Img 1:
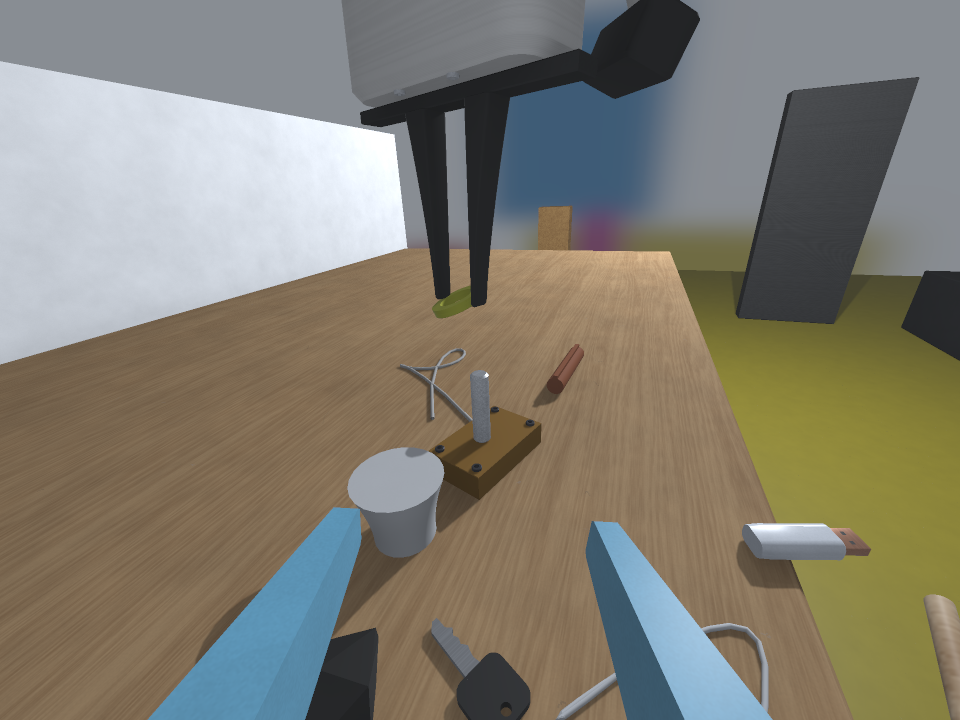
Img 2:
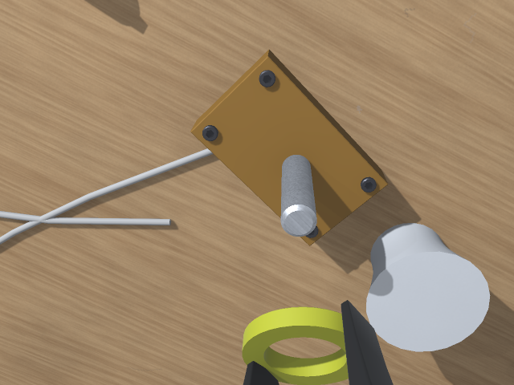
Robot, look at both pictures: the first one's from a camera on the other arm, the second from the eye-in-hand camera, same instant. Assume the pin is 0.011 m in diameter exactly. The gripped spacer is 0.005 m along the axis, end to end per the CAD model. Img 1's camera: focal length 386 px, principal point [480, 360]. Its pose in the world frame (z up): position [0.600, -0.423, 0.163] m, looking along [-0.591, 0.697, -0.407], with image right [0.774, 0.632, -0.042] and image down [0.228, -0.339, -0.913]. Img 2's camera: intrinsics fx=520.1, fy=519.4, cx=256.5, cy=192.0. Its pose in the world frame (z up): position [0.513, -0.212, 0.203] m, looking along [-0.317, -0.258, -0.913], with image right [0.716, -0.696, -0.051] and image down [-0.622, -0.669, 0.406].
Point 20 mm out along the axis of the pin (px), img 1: [477, 341]
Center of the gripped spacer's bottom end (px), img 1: [459, 304]

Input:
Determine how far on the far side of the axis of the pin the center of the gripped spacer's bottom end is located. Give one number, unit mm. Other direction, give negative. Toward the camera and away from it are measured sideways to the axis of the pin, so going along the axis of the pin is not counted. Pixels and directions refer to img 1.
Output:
-1

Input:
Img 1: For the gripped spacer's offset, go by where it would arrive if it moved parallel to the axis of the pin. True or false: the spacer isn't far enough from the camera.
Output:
True
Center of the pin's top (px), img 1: [479, 373]
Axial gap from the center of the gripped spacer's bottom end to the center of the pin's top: 42 mm

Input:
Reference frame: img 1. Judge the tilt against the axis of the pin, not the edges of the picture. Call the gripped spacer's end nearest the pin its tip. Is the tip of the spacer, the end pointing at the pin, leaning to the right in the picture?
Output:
Yes

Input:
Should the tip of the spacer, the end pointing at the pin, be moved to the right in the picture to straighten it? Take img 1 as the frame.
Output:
No
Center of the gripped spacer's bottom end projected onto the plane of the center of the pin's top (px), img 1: [464, 375]
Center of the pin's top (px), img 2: [298, 222]
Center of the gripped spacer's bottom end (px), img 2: [304, 339]
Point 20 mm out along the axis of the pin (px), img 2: [300, 257]
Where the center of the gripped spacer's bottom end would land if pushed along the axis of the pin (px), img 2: [300, 248]

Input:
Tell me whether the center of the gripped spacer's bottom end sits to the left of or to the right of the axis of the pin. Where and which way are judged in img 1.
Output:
Left
